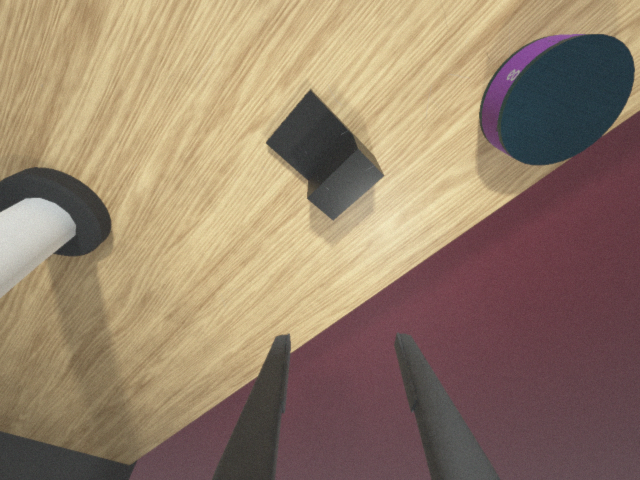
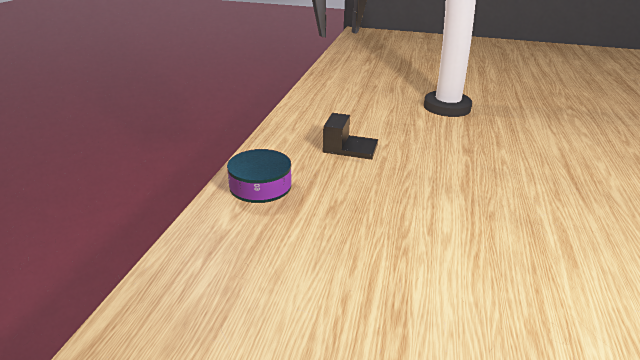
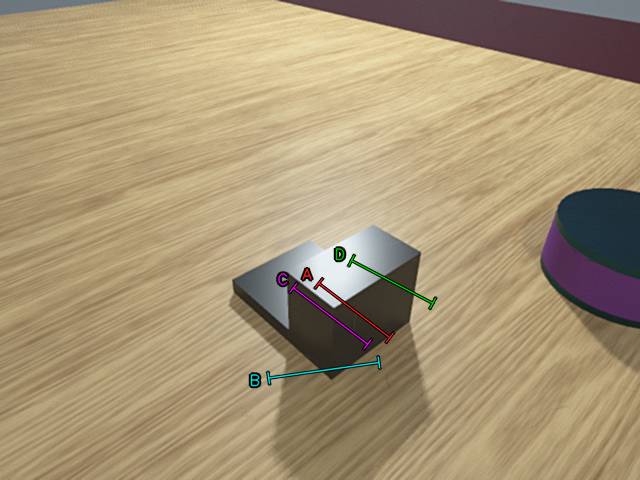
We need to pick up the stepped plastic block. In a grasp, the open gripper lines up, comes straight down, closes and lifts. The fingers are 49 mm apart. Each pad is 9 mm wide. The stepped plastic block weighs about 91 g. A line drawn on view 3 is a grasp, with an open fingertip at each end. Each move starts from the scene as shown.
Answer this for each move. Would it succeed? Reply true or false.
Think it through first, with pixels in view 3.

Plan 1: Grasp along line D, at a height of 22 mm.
Open fingertips: [351, 260] and [432, 303]
Way in: clear.
The fingers overlap it by 23 mm from their tips.
Width at the pads: 30 mm
Once gripped, the pads press on it about 5° from head-on.
Weight: about 91 g
Center of mass: [338, 295], 27 mm horizontally from the middle of where it's gripped
The pads can hold that.
Answer: true

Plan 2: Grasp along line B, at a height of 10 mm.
Open fingertips: [268, 378] and [378, 362]
Way in: clear.
The fingers overlap it by 34 mm from their tips.
They meet a corner or a slope.
That's too steep for friction to hold.
Answer: false
